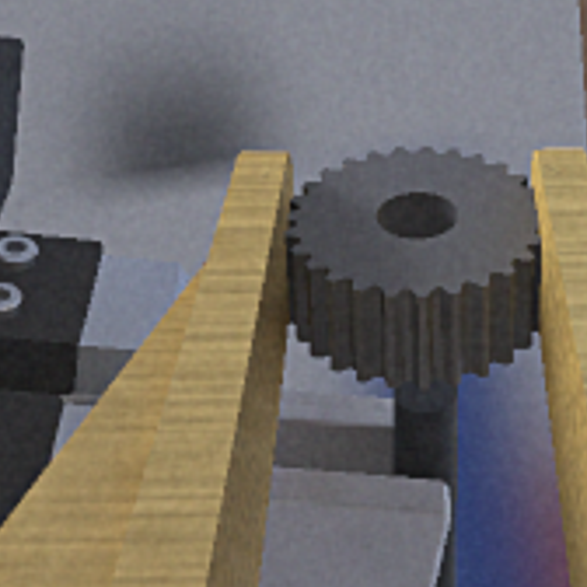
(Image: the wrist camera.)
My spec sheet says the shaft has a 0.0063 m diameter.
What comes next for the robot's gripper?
Shift the grasped gear 0.6 mm to the right and 1.2 mm away from the viewer. Then slide it straight on.
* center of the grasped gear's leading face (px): (418, 301)
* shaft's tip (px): (425, 390)
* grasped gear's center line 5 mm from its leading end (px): (418, 256)
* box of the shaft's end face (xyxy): [393, 368, 457, 412]
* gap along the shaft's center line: 11.0 mm
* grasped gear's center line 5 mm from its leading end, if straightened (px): (418, 256)
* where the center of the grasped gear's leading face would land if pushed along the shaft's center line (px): (418, 398)
